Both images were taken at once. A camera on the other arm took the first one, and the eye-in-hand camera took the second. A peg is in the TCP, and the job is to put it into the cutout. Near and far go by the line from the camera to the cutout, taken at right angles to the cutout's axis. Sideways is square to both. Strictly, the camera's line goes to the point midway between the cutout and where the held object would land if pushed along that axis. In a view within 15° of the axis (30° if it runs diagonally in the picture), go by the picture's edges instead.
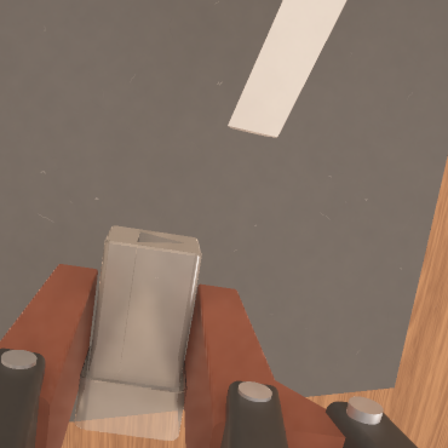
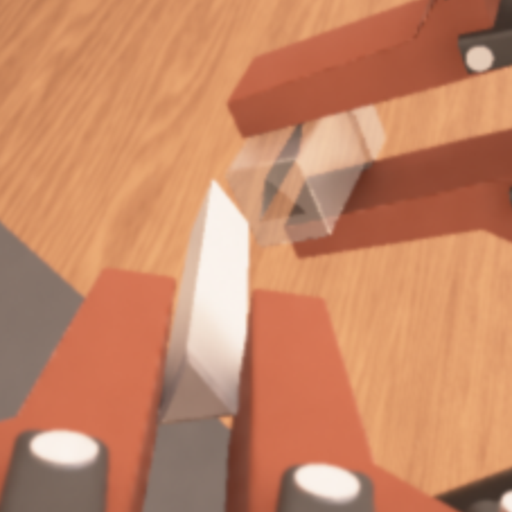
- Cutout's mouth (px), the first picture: (154, 238)
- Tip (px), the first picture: (247, 126)
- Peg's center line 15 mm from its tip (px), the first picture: (283, 47)
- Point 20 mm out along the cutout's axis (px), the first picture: (169, 134)
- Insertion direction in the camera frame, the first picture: [-0.15, 0.95, 0.27]
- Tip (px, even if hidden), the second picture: (217, 210)
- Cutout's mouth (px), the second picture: (277, 204)
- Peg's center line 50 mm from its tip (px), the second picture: (205, 308)
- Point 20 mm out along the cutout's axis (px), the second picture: (242, 264)
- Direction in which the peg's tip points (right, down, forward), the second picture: [-0.01, -0.35, 0.94]
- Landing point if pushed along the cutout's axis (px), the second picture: (261, 141)
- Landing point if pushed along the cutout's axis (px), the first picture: (224, 252)
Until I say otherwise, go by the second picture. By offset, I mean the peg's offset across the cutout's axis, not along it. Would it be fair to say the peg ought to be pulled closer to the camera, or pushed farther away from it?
pushed
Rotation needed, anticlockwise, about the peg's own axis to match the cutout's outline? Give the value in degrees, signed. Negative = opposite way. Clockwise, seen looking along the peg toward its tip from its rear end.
+14
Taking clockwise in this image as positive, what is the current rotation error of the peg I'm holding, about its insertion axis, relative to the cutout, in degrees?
+14°
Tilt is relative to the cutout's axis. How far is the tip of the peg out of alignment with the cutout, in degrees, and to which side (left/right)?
7 degrees, left
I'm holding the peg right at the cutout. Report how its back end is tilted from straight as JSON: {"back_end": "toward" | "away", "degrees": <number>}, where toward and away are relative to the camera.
{"back_end": "toward", "degrees": 27}
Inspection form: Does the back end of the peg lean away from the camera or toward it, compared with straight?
The back end leans 27° toward the camera.
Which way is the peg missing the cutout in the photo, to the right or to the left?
It's missing it to the left.
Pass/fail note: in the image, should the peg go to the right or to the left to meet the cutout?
To the right
